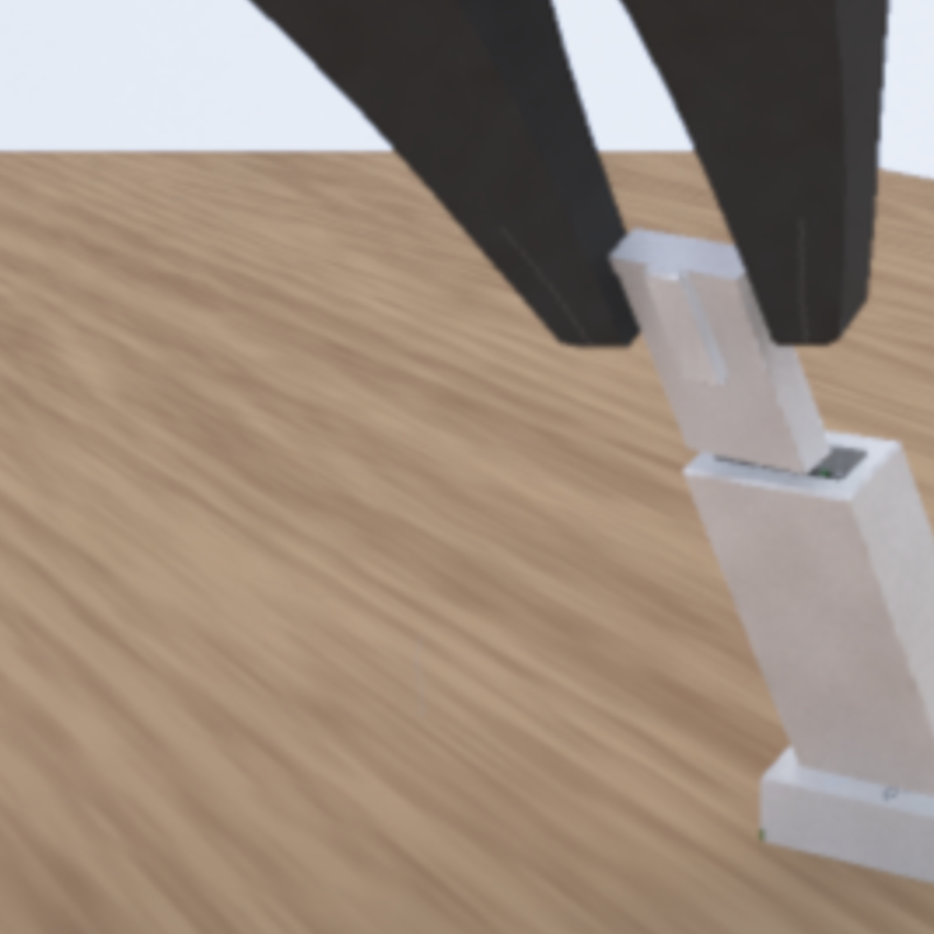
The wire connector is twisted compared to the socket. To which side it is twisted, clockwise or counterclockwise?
Clockwise

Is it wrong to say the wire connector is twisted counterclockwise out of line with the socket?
Yes

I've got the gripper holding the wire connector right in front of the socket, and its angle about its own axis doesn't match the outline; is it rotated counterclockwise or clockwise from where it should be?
It's rotated 3.7° clockwise from where it should be.

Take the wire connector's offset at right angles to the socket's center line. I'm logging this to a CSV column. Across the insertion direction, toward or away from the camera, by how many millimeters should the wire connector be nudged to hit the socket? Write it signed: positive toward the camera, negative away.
1.0

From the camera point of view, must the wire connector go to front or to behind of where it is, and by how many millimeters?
To front, 1.0 mm

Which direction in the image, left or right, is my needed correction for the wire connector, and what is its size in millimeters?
Right, 2.7 mm

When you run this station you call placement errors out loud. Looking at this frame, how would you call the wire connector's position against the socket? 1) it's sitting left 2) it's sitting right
1

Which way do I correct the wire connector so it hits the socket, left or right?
right

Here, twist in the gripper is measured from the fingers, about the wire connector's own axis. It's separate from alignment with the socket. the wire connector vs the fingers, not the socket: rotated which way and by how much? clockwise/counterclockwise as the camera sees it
clockwise, 14.8°

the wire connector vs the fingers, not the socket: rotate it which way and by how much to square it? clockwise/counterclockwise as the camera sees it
counterclockwise, 14.8°
